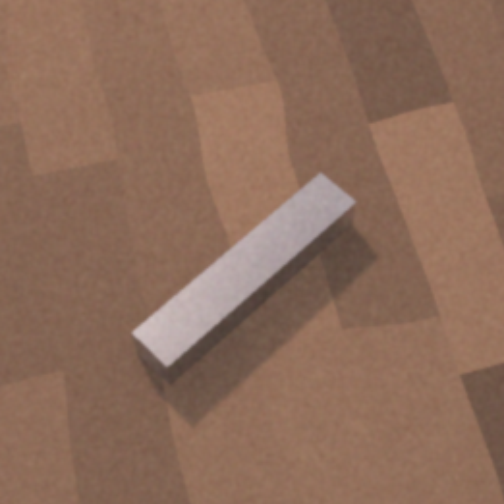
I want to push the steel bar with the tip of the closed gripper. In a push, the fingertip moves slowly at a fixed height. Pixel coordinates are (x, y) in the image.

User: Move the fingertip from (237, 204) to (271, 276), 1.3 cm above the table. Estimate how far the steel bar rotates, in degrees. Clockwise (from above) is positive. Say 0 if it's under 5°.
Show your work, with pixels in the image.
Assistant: In the image, it goes mostly down.
The center of mass is at (247, 276).
The push's line passes right of the center of mass.
Pushing down, right of the center of mass, turns it clockwise.
Answer: 23
